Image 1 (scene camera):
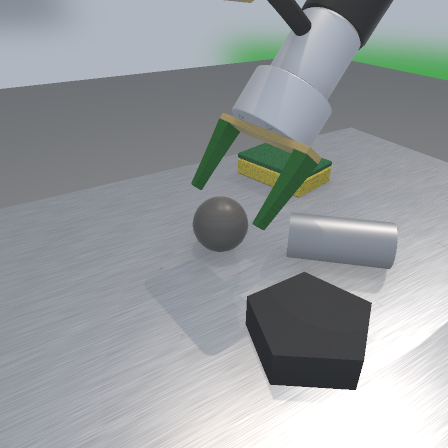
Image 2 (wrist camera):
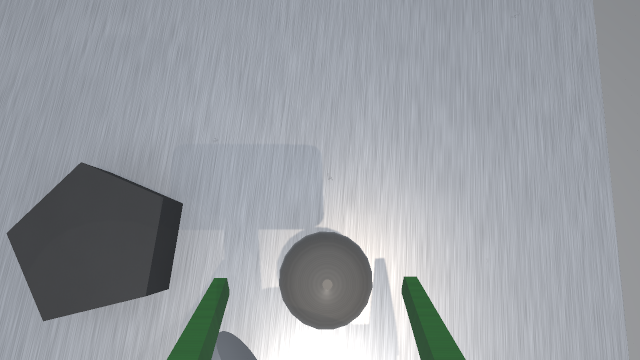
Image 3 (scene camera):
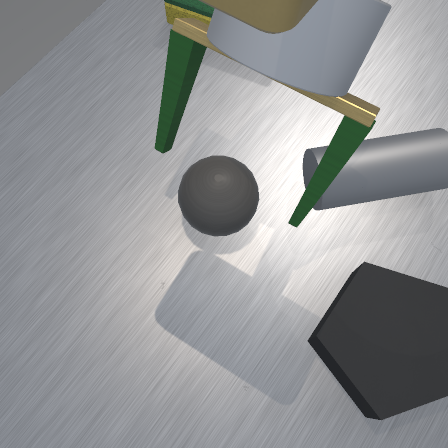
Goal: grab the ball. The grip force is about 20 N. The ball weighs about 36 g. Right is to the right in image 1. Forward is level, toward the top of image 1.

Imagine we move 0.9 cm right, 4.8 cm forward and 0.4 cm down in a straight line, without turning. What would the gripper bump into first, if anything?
Nothing
